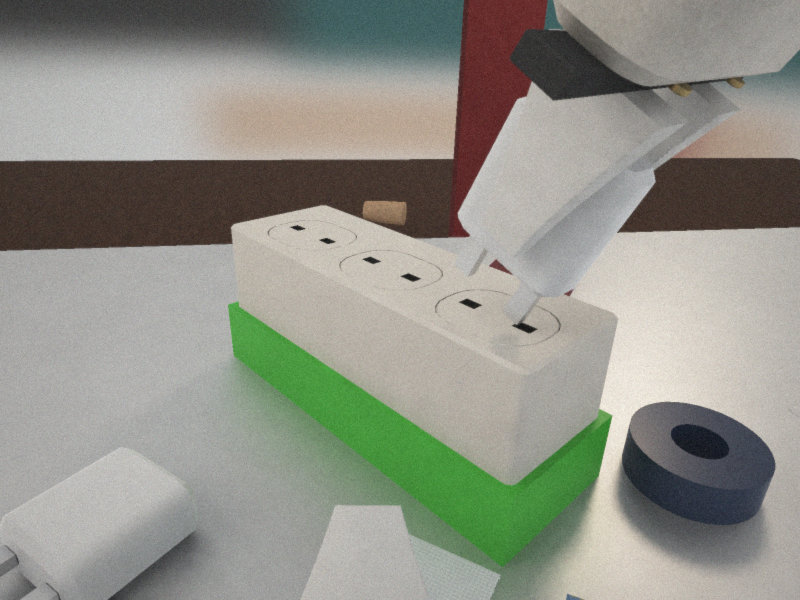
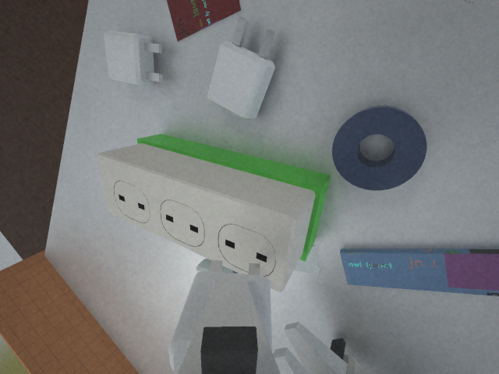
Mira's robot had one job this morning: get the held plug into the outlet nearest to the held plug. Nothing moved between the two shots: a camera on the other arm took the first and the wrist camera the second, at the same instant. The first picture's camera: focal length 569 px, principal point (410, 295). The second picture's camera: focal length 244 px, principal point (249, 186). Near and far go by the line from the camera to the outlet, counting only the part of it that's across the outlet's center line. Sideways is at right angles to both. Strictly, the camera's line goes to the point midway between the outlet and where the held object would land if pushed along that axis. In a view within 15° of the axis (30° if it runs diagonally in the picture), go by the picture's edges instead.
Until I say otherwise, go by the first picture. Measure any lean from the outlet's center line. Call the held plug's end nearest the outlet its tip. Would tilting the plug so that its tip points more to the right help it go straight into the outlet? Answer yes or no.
yes

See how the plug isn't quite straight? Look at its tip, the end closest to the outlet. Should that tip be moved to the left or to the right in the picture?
Right

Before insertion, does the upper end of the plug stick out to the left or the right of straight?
right

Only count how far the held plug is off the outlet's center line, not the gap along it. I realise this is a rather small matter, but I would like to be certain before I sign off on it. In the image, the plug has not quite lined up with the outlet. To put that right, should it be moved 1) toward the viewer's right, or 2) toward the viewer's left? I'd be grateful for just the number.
1

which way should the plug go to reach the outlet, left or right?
right

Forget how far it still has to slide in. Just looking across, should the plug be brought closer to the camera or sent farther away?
farther away

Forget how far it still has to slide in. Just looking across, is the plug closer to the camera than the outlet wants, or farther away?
closer

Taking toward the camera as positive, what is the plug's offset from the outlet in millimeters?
3.0 mm

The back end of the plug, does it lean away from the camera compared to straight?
No

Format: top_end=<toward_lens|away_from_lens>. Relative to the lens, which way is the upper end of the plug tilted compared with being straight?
top_end=toward_lens

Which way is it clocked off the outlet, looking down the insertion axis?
Counterclockwise

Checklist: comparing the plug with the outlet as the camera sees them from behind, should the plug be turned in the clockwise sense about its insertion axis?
Yes

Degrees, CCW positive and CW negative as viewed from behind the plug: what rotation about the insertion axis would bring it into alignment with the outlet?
-2°
